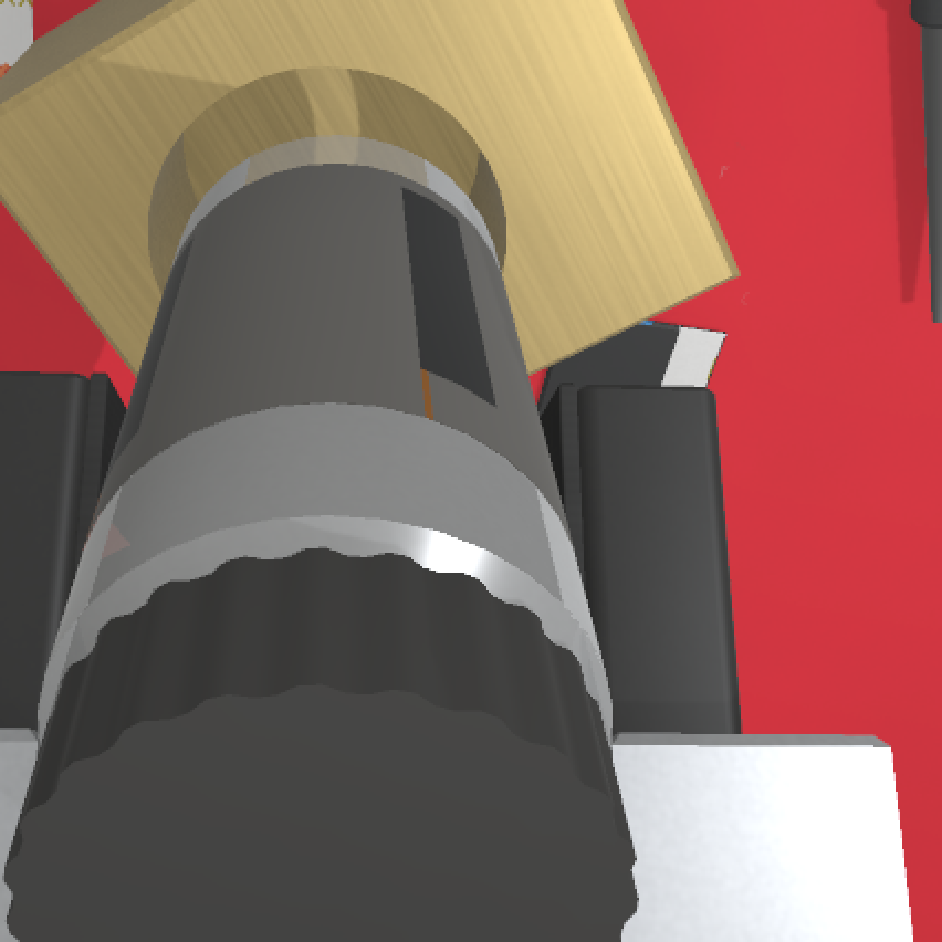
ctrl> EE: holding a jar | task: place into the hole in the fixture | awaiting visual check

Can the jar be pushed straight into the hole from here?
Yes. It's lined up and straight, so guide it straight in.
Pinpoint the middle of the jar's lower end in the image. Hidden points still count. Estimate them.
(337, 286)
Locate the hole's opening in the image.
(328, 246)
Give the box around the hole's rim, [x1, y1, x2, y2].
[147, 68, 506, 399]
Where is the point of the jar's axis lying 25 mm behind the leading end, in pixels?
(335, 383)
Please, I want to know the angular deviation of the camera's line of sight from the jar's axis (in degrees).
25.3°
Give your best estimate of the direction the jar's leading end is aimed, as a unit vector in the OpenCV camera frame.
[-0.03, -0.52, 0.86]
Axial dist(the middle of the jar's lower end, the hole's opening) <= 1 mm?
no
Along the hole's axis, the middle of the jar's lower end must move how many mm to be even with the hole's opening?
7.6 mm
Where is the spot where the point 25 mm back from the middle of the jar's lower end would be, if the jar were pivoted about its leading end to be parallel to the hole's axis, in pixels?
(335, 383)
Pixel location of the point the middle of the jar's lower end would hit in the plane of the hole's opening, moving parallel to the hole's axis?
(338, 262)
